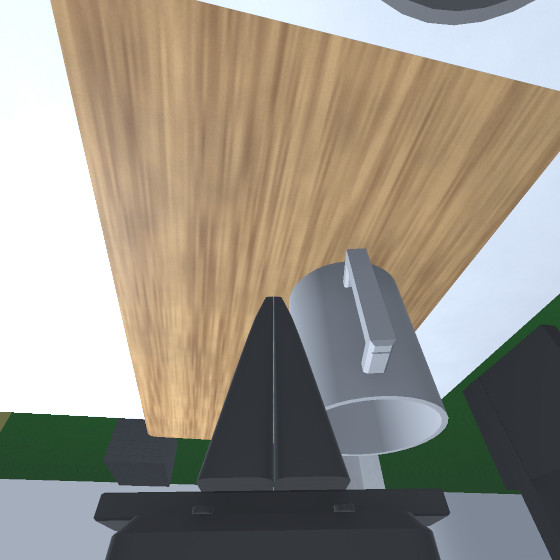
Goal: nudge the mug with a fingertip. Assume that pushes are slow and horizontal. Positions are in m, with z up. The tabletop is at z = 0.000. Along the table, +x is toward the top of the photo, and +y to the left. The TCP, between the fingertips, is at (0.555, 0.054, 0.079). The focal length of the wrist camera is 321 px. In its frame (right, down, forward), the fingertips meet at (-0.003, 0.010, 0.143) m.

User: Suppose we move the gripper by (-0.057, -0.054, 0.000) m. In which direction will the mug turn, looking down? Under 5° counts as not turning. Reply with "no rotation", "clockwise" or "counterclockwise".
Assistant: clockwise

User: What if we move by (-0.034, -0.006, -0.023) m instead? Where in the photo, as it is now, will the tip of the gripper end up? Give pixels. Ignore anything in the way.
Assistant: (285, 311)

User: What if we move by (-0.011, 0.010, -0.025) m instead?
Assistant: (255, 280)

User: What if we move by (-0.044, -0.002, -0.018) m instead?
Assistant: (278, 329)

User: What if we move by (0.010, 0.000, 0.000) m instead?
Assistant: (273, 285)
